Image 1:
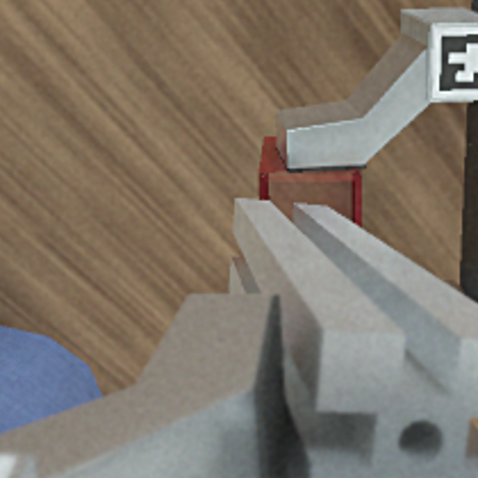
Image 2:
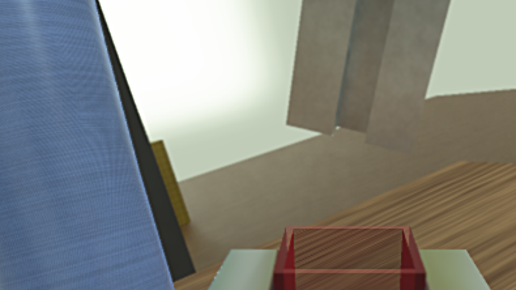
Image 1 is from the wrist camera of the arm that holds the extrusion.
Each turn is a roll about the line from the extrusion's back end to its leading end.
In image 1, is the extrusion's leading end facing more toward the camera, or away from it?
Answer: away
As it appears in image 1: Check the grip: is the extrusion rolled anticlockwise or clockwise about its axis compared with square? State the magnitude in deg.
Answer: 6 deg clockwise
